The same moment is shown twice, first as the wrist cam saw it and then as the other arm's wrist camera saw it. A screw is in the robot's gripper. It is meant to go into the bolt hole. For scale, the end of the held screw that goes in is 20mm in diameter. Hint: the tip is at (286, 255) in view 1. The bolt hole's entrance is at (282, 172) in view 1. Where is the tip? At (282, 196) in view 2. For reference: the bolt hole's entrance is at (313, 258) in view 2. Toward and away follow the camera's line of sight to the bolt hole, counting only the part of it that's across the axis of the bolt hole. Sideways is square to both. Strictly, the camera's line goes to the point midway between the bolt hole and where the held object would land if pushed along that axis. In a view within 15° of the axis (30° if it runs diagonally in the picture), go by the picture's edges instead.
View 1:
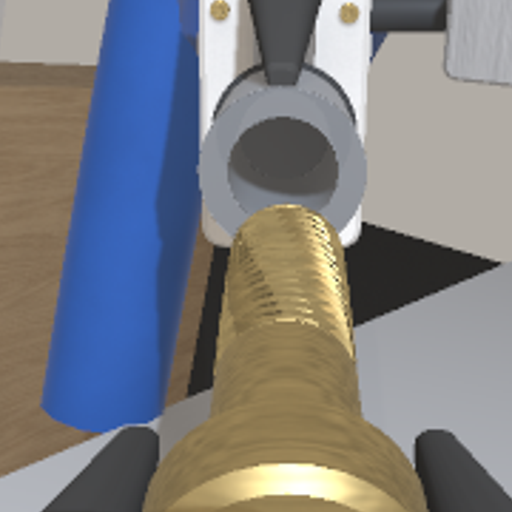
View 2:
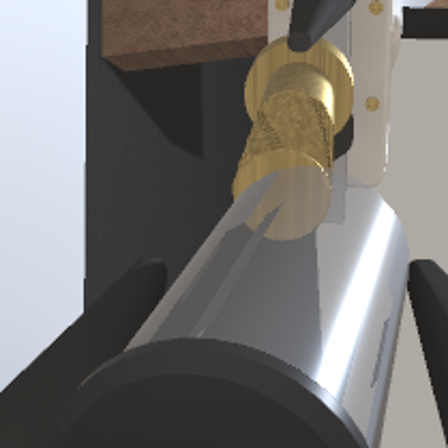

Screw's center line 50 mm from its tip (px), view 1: (286, 396)
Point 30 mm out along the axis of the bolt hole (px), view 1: (281, 200)
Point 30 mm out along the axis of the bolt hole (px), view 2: (339, 195)
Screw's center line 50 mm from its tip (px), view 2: (294, 124)
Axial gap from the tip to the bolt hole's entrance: 24.4 mm
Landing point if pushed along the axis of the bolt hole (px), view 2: (251, 247)
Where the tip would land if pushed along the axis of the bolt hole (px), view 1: (286, 226)
